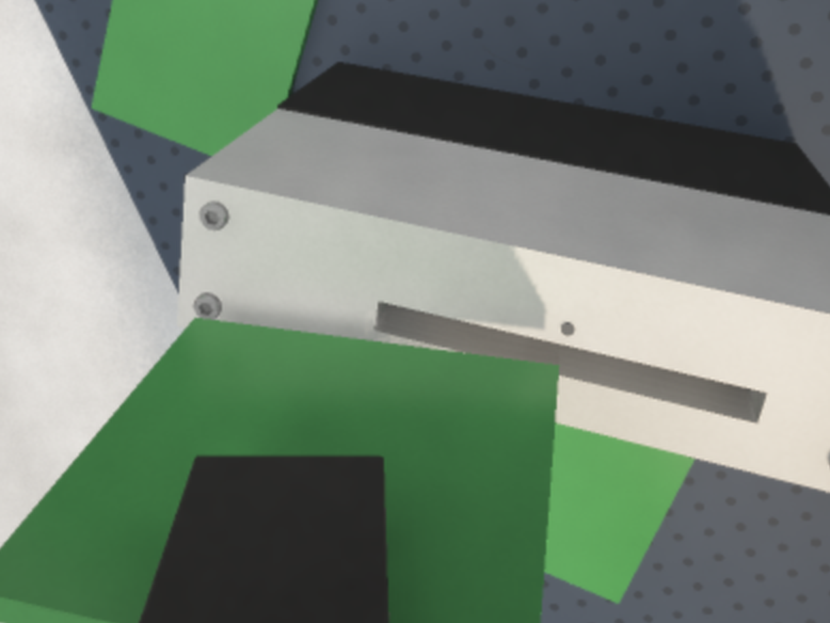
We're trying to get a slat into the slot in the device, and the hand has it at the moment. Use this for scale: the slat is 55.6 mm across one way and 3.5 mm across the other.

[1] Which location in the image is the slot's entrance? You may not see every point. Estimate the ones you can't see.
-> (560, 360)
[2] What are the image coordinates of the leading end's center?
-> (367, 349)
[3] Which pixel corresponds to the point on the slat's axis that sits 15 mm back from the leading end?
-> (340, 411)
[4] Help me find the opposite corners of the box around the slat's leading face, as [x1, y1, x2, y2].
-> [195, 316, 559, 385]
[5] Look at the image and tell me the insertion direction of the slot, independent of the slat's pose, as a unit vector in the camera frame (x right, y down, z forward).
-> [0.25, -0.28, 0.93]
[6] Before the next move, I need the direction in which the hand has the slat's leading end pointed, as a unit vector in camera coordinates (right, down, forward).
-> [0.25, -0.32, 0.91]
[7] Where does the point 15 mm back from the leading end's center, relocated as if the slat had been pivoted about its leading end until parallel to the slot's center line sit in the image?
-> (340, 407)
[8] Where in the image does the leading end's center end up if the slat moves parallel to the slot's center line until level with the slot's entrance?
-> (379, 325)
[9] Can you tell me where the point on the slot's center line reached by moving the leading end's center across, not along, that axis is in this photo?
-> (558, 387)
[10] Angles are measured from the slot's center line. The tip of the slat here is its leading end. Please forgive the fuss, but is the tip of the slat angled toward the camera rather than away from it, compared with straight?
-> Yes
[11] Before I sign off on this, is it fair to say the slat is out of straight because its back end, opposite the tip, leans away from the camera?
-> Yes
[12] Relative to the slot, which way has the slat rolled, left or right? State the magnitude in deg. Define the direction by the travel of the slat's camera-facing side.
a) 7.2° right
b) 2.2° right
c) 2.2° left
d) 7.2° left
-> d
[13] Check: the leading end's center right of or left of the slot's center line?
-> Left
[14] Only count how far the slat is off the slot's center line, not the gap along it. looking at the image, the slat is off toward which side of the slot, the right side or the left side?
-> the left side
